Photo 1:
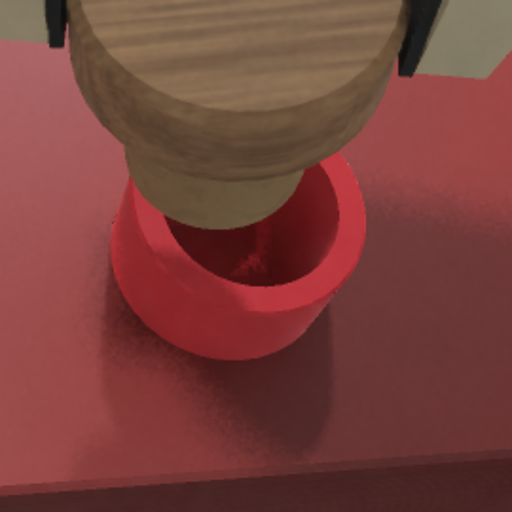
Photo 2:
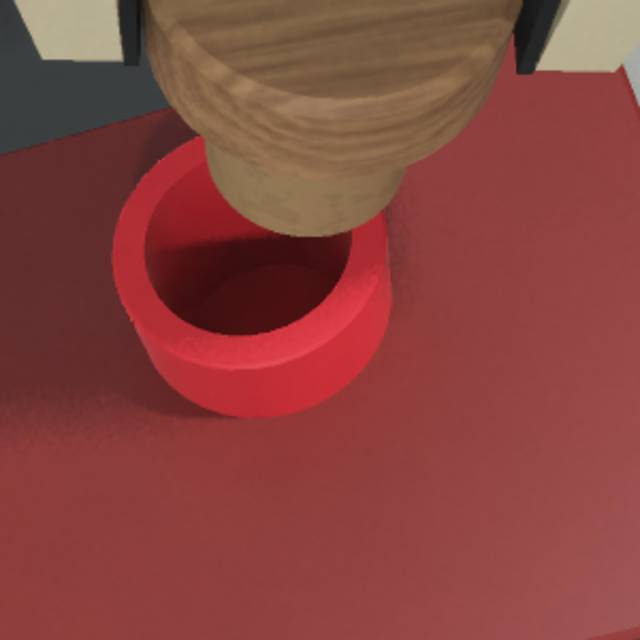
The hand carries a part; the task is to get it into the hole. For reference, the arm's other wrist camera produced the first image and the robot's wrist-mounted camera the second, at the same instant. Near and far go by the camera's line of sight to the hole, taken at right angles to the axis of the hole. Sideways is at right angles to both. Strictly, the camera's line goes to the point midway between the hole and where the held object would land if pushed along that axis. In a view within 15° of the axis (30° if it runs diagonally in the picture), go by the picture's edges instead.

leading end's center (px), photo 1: (215, 149)
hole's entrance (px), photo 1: (251, 202)
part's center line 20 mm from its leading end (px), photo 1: (233, 19)
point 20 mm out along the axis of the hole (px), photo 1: (308, 99)
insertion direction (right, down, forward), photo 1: [-0.20, 0.31, 0.93]
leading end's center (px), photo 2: (306, 148)
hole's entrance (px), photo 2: (246, 240)
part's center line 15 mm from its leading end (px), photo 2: (321, 41)
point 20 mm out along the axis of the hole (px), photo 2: (214, 125)
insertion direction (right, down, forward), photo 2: [0.16, 0.31, 0.94]
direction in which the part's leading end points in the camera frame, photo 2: [-0.02, 0.32, 0.95]
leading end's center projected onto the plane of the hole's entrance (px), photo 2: (317, 215)
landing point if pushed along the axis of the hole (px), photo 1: (188, 208)
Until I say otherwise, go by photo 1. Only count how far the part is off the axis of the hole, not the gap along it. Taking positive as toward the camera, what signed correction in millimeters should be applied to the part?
-5 mm
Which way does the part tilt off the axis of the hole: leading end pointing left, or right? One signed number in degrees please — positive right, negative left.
9
